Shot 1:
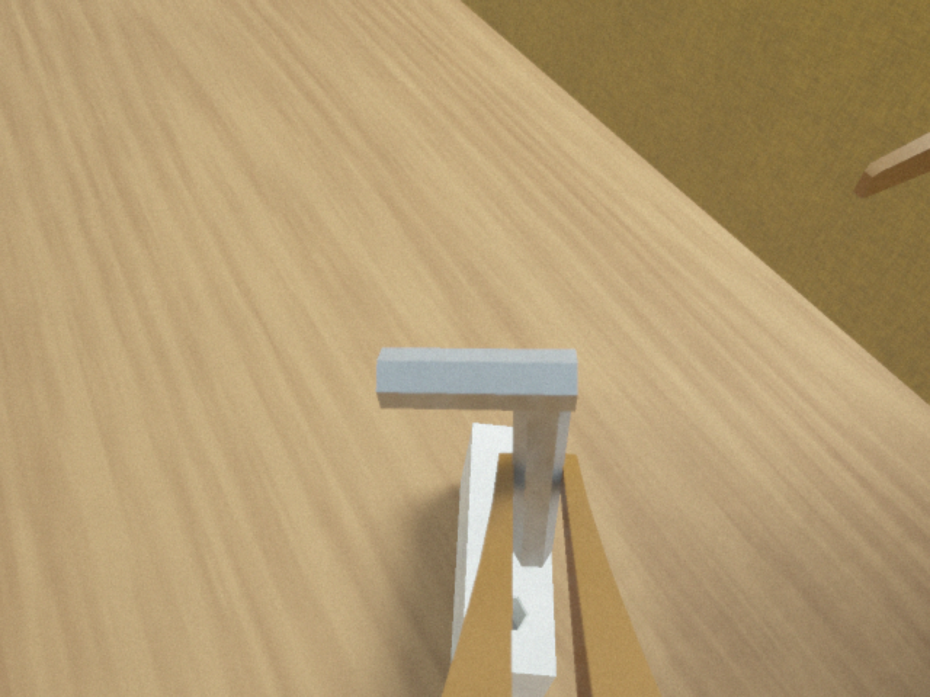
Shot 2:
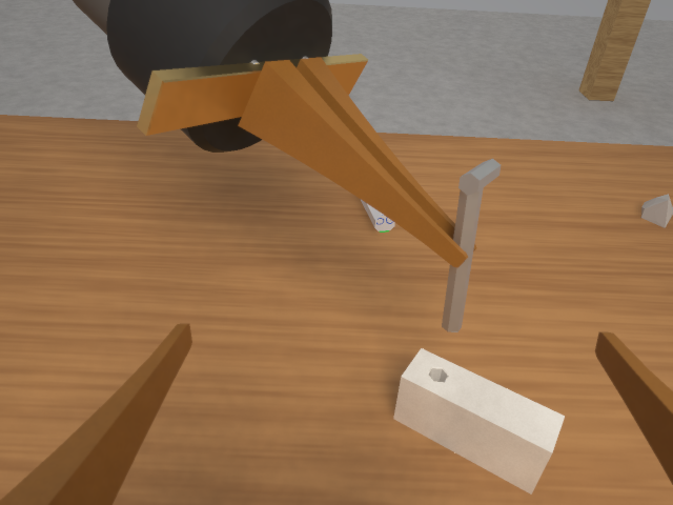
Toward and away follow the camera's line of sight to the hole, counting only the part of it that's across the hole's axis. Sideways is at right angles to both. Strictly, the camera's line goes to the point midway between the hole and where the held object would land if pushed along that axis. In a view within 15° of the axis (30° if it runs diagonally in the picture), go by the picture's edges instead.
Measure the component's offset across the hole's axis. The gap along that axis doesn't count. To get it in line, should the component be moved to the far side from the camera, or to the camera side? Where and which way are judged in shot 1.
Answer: To the camera side, 0.8 mm.
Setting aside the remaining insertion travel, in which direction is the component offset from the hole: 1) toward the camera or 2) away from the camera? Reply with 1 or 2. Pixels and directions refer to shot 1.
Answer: 2
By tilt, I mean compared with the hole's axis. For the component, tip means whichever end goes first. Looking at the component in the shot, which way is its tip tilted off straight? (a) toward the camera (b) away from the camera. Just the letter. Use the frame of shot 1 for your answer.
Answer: b
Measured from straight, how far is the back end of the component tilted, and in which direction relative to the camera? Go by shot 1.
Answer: 9.6°, toward the camera
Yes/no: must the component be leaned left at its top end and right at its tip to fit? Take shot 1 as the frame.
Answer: no
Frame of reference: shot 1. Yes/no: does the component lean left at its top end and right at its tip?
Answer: yes
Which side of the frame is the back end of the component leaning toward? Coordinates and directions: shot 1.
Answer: Left
